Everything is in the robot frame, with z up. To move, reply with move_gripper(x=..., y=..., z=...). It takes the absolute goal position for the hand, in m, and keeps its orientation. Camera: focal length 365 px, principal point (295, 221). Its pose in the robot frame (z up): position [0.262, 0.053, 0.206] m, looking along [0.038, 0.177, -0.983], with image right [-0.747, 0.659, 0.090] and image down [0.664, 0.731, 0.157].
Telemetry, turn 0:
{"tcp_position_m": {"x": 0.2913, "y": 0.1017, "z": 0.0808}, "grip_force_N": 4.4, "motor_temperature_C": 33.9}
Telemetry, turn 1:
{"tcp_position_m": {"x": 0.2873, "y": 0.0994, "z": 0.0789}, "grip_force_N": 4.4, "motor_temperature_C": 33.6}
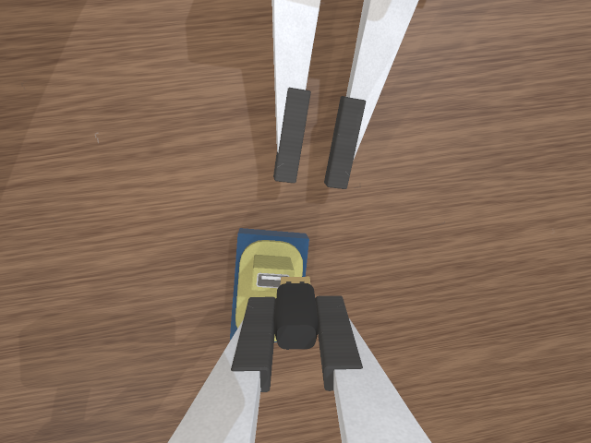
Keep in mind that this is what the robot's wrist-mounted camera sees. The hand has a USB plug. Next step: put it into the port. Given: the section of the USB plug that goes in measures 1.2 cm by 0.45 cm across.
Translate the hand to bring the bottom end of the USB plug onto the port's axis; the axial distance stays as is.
move_gripper(x=0.2945, y=0.0936, z=0.0789)
